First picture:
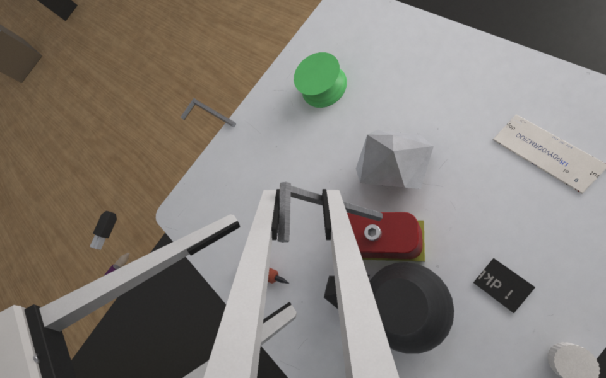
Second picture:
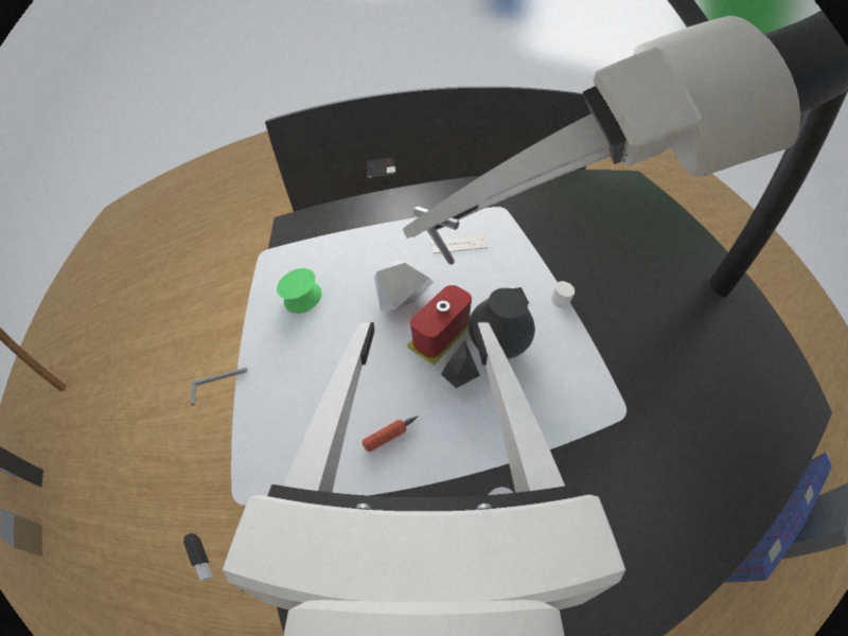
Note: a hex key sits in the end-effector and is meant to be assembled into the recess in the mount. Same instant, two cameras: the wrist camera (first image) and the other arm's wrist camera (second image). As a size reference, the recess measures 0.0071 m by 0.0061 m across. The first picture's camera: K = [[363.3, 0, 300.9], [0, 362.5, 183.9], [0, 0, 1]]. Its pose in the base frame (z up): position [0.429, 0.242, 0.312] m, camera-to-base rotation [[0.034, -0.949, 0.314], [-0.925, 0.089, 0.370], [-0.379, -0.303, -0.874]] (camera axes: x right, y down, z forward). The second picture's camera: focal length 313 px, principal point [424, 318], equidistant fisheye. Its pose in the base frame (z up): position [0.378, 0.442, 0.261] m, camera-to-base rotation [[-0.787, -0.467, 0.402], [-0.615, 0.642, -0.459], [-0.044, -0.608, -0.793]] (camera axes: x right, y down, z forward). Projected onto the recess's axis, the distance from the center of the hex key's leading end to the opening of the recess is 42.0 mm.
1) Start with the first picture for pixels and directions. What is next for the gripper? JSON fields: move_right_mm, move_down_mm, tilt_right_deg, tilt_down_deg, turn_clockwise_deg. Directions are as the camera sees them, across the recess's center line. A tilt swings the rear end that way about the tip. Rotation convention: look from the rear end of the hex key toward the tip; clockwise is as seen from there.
{"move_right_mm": -13.5, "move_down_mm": 0.9, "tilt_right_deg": 27, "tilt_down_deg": 1, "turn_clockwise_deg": 4}
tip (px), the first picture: [379, 216]
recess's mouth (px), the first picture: [372, 232]
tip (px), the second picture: [451, 261]
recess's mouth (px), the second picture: [443, 305]
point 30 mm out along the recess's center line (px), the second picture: [443, 282]
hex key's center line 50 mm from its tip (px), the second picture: [432, 232]
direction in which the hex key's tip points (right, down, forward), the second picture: [0.33, 0.25, 0.91]
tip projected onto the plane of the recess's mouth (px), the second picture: [450, 295]
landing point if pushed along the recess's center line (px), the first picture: [390, 229]
